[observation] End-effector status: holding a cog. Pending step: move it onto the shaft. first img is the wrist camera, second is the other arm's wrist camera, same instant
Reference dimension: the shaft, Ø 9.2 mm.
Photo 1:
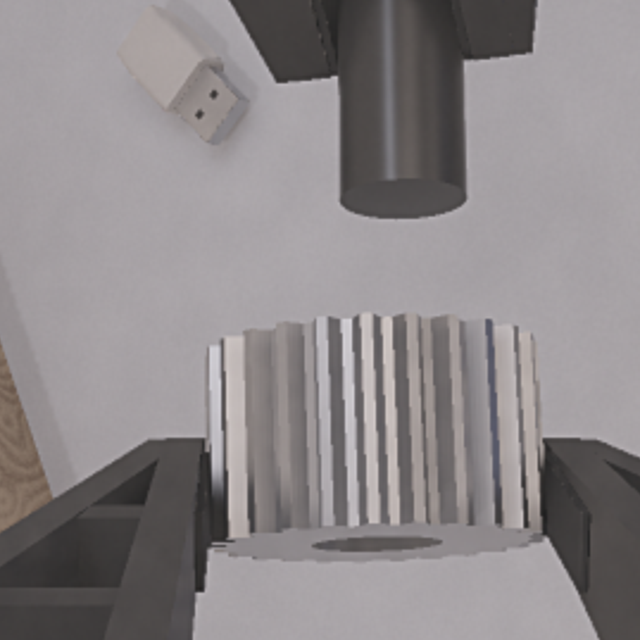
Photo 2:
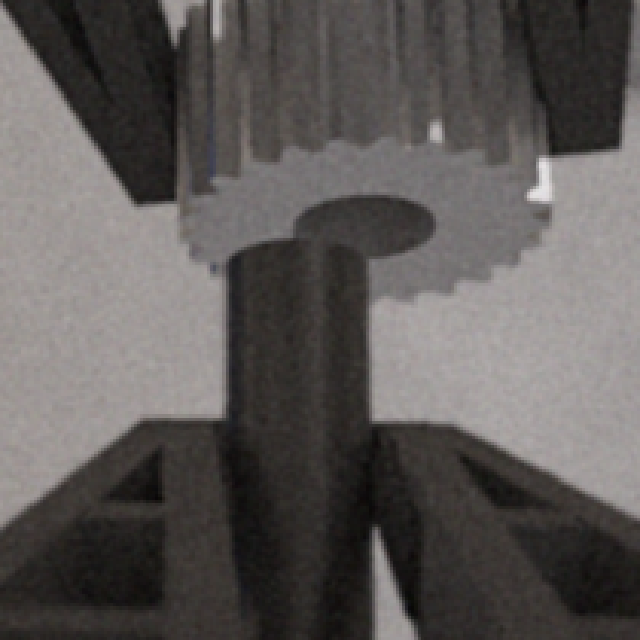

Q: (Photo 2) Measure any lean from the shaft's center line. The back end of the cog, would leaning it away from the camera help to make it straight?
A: No
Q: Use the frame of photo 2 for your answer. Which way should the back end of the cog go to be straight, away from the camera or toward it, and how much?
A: Toward the camera, 2 degrees.
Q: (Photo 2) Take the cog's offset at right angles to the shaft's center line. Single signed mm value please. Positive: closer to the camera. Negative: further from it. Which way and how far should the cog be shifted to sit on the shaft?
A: 11.8
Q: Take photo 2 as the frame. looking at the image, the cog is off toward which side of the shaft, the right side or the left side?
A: the right side
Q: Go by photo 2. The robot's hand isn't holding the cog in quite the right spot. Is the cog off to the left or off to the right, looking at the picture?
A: It's off to the right.
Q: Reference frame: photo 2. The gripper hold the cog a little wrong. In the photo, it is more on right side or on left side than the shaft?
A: Right side
